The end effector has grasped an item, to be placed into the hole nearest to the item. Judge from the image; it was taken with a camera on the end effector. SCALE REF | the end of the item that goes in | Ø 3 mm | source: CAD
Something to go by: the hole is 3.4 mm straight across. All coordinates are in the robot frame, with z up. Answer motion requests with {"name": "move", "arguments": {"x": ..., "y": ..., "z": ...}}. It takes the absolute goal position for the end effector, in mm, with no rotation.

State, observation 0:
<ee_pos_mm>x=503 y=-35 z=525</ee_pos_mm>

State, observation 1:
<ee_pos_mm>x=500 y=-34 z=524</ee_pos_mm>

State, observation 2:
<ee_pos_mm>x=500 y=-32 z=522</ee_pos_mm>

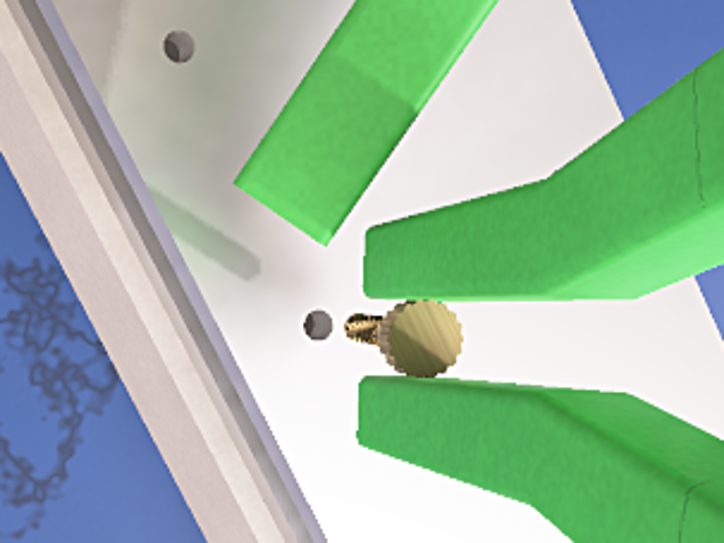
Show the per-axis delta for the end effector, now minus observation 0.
x=-3 y=3 z=-3

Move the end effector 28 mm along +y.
{"name": "move", "arguments": {"x": 500, "y": -4, "z": 522}}
